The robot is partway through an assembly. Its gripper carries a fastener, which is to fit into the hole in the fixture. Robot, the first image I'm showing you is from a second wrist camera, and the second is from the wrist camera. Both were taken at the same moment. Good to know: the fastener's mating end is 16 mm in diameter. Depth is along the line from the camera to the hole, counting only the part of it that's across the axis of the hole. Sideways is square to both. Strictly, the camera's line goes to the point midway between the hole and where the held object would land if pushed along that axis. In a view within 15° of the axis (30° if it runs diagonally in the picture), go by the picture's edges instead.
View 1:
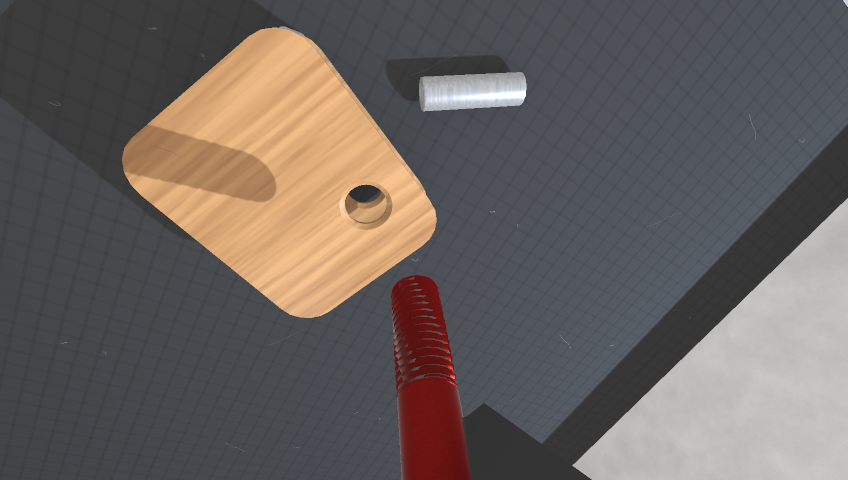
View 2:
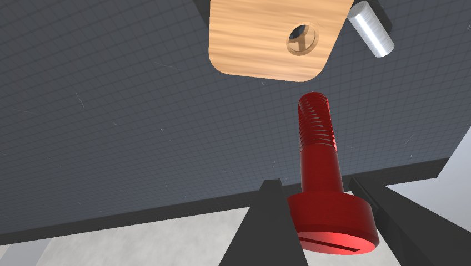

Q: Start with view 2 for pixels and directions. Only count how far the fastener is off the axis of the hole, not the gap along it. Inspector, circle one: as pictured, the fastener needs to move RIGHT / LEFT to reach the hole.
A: Right
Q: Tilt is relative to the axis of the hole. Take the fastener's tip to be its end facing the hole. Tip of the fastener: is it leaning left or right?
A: Right.
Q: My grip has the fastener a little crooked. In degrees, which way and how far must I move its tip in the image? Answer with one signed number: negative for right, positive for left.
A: 12.3°
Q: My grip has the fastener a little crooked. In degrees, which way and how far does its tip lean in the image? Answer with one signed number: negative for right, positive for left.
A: -12.3°
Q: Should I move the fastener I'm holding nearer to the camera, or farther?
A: I should move it nearer.
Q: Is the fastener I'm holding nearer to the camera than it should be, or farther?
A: It's farther than it should be.
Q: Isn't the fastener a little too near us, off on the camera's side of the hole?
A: No
